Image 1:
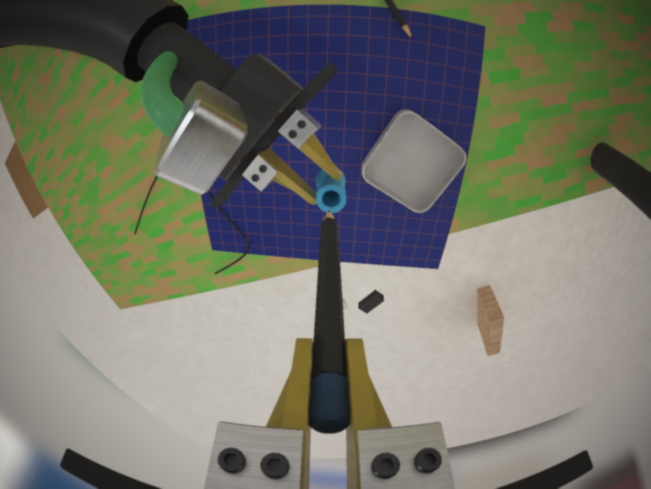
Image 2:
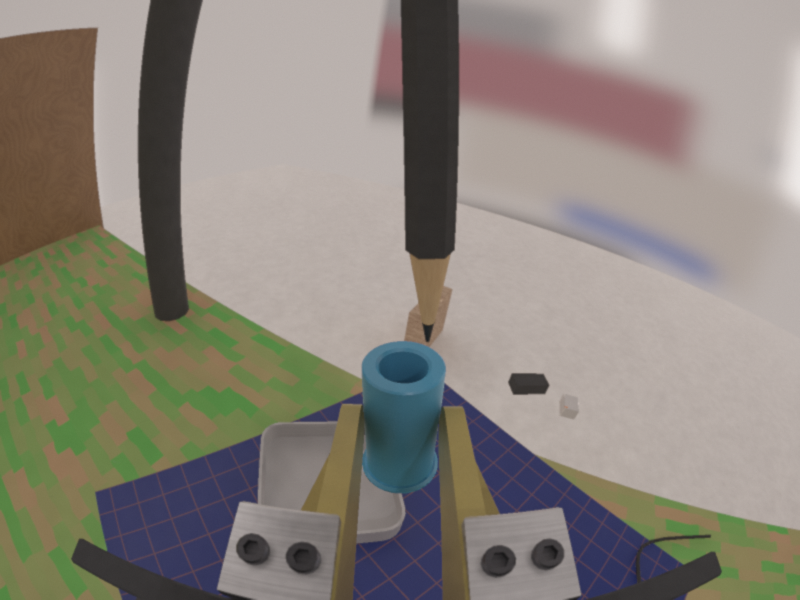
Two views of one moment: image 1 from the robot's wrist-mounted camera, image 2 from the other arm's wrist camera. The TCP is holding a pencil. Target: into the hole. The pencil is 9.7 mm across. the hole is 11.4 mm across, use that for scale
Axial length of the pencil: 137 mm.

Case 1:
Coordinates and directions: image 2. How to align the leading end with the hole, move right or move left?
Left
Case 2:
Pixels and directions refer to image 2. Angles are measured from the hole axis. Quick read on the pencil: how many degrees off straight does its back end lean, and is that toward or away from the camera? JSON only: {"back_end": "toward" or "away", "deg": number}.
{"back_end": "toward", "deg": 2.4}
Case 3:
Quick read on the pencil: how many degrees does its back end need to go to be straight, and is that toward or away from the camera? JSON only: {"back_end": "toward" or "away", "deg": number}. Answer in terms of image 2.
{"back_end": "away", "deg": 2.4}
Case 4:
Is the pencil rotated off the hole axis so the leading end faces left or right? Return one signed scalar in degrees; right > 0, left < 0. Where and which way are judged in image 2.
2.1
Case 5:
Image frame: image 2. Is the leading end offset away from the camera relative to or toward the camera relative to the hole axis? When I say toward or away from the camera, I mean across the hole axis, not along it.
Away
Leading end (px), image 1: (329, 210)
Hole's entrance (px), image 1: (331, 199)
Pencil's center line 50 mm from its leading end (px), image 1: (329, 248)
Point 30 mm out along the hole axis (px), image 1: (331, 219)
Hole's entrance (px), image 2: (403, 364)
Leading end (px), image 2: (427, 341)
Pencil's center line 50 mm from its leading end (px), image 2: (431, 101)
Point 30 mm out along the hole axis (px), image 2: (408, 235)
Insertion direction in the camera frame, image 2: [-0.02, 0.88, 0.47]
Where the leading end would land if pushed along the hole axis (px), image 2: (426, 356)
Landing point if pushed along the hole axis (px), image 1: (329, 208)
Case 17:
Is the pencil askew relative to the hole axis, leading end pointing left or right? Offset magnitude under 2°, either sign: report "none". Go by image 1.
none
